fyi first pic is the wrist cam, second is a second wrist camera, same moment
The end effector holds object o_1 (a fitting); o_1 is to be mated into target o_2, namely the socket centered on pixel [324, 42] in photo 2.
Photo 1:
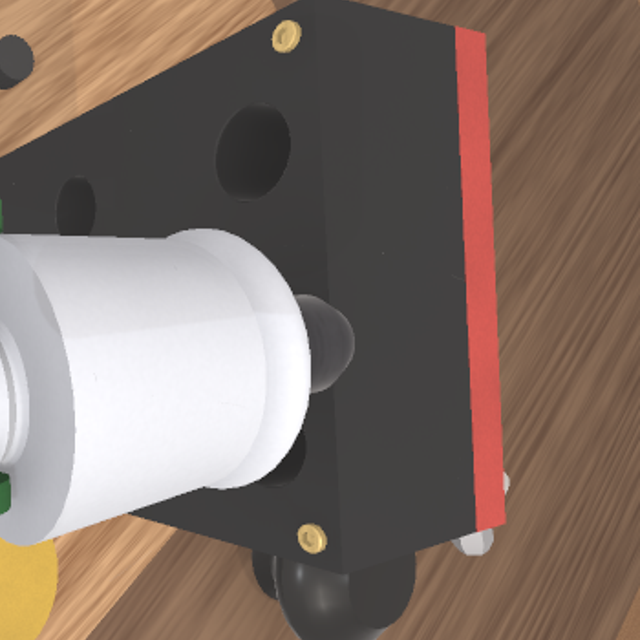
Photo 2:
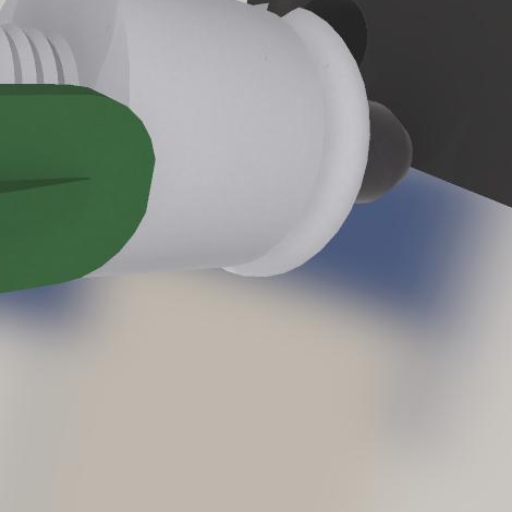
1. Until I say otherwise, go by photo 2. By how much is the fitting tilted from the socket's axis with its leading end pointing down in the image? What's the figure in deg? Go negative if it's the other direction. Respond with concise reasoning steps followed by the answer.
Leading end at (380, 154)
30 mm back along its center line: (242, 137)
If it were straight, that would be at (245, 151)
The difference has a component of 12.4 px up in the image
At about 6.72 px/mm, that's 12.4 / 6.72 = 1.8 mm
Its tail end leans asin(1.8 / 30) = 3° that way, so its leading end points down in the image
Final answer: 3
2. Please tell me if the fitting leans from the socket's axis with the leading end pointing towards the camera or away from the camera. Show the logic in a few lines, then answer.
Leading end at (380, 154)
30 mm back along its center line: (242, 137)
If it were straight, that would be at (245, 151)
The difference has a component of 4.7 px away from the camera
At about 4.78 px/mm, that's 4.7 / 4.78 = 1.0 mm
Its tail end leans asin(1.0 / 30) = 2° that way, so its leading end points towards the camera
Final answer: Towards
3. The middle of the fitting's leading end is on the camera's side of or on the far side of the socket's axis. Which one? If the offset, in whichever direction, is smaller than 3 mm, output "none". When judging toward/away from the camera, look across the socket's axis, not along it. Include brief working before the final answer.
Photo 2: leading end at (380, 154), socket at (324, 42)
Photo 1: leading end at (324, 341), socket at (265, 440)
Let g be the gap along the axis, d the offset away from photo 2's camera, and s the offset downward in photo 2
s ≈ 18.5 mm
In photo 2 it looks -11.8 mm out along the axis: 0.67 g + 0.74 d - 0.07 s = -11.8
In photo 1 it looks -15.0 mm across the axis (down is positive): 1.0 d + 0.02 s = -15.0
Solving: g = 1.3 mm, d = -15.4 mm
Final answer: Camera's side
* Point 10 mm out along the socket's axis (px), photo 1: (227, 446)
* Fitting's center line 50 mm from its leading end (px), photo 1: (80, 377)
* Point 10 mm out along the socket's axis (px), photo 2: (284, 38)
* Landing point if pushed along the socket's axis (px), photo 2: (385, 154)
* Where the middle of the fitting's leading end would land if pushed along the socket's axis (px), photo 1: (329, 340)
